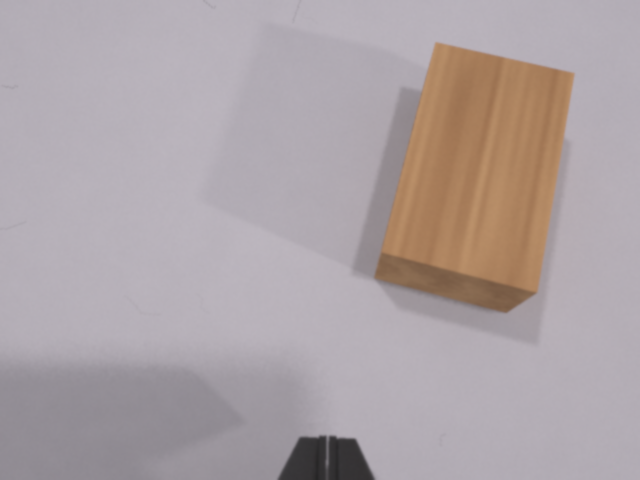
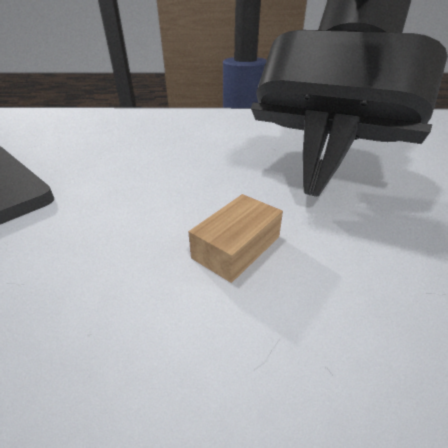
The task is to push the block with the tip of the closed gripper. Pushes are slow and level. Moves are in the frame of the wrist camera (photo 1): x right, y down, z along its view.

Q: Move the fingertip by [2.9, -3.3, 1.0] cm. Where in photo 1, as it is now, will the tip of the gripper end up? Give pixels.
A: [474, 268]

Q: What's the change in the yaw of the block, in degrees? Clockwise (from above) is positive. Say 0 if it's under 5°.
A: -9

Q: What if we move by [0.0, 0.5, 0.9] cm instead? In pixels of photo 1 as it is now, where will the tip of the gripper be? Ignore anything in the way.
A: [326, 461]

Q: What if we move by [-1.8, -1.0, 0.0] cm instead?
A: [225, 395]

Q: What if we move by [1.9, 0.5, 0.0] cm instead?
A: [434, 477]
